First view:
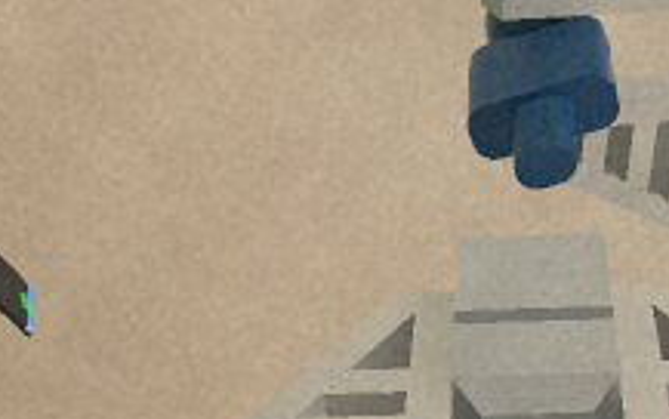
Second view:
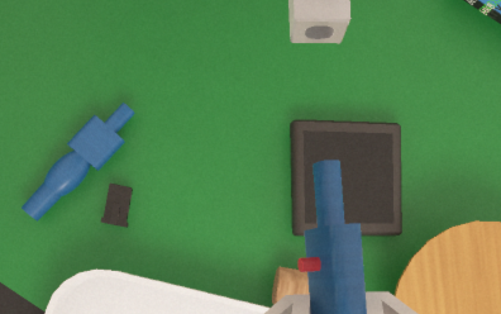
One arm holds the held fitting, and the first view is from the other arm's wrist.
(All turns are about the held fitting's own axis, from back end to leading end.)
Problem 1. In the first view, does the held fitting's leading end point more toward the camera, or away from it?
toward

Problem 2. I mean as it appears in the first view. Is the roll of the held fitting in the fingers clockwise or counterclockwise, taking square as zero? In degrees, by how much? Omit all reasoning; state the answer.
23° counterclockwise

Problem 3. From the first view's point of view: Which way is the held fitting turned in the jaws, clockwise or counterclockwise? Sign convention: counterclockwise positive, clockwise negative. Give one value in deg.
+23

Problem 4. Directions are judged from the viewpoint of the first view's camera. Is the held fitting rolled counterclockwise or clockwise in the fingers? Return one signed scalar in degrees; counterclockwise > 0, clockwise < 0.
+23
